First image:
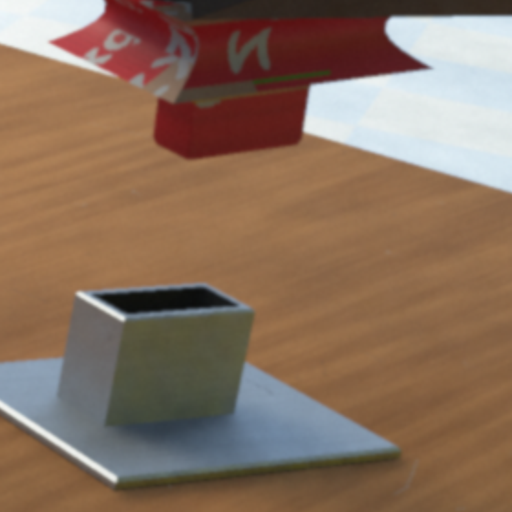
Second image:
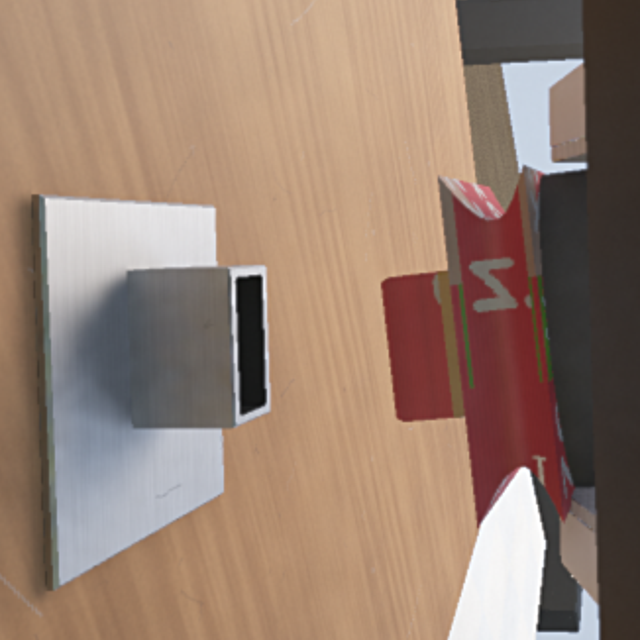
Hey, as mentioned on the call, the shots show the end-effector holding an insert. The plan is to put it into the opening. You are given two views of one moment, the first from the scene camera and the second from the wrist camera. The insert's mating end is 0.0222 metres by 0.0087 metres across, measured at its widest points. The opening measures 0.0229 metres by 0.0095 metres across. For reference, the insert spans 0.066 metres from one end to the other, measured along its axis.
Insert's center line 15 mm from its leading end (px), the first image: [240, 48]
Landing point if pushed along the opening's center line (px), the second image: [231, 349]
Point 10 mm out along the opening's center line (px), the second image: [308, 342]
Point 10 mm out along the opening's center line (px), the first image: [177, 239]
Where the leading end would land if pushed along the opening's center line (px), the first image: [193, 314]
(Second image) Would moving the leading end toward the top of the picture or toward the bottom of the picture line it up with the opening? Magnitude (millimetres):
Up, 1 mm
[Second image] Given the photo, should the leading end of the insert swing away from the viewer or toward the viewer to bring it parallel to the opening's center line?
Toward
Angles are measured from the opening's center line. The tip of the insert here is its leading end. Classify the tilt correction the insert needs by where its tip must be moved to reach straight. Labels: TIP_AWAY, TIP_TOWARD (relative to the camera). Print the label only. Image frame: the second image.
TIP_TOWARD
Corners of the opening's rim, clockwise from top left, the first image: [89, 293], [203, 286], [241, 306], [126, 314]
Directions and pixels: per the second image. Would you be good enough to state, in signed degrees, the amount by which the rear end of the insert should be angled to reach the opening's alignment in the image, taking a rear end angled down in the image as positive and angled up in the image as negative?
+5°
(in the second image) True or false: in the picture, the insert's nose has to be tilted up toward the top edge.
True
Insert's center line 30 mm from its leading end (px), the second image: [586, 328]
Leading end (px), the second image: [397, 347]
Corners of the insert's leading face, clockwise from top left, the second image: [380, 281], [398, 279], [413, 408], [396, 419]
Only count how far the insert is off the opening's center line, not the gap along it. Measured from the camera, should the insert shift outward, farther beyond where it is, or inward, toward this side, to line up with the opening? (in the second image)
Outward
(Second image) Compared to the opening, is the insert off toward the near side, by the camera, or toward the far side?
Toward the near side, 7 mm.
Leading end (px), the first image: [226, 143]
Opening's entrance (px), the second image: [251, 343]
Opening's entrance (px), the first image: [166, 300]
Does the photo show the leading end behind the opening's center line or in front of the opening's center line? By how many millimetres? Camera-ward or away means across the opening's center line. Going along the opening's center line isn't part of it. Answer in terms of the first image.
In front, 5 mm
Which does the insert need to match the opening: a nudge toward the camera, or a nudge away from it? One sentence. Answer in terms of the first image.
It needs a nudge away from the camera.
